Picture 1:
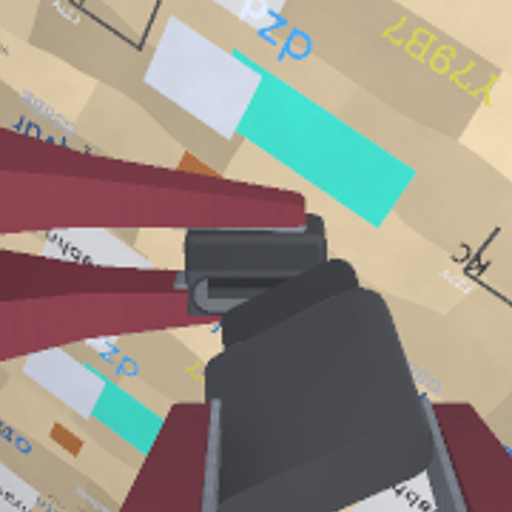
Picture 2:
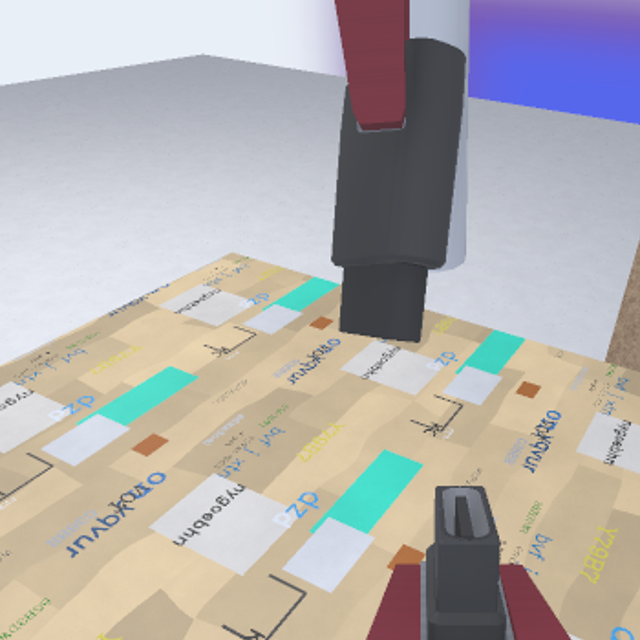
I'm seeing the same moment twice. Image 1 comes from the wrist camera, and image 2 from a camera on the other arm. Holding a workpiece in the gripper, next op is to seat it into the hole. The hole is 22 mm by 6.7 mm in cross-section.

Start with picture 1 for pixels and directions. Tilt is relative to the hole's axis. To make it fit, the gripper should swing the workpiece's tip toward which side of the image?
Right

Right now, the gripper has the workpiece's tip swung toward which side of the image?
Left

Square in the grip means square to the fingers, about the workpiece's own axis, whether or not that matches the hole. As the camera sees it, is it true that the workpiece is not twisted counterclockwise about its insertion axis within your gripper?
No

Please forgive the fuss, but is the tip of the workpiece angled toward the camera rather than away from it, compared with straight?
Yes

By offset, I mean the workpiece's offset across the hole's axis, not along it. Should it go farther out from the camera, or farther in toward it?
Farther out from the camera, 14 mm.

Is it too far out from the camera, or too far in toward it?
Too far in toward the camera, 14 mm.

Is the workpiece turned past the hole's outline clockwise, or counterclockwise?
counterclockwise

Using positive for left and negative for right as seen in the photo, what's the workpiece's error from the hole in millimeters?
-5 mm

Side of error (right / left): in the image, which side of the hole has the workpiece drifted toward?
Right

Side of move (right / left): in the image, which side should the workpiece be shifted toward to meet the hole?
Left
